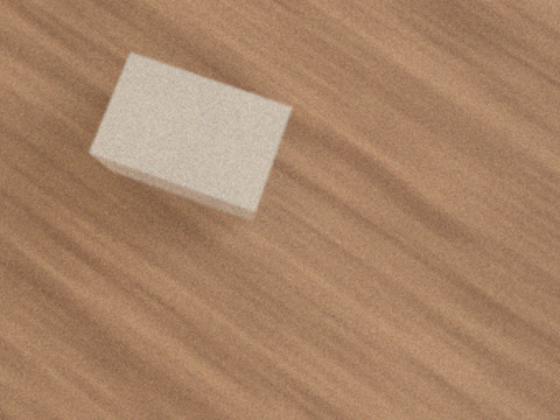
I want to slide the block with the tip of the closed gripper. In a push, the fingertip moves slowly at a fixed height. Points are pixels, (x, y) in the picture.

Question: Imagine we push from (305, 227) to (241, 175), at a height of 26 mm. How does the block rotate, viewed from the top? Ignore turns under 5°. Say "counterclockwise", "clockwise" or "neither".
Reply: neither
